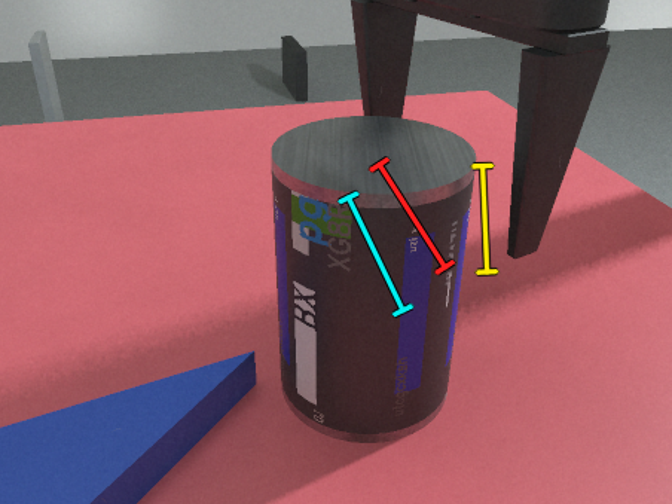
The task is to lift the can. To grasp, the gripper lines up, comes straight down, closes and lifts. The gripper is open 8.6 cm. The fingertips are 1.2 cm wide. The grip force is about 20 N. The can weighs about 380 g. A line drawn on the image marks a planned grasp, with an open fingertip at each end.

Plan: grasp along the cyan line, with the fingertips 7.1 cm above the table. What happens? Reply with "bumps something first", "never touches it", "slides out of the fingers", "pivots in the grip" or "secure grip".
secure grip
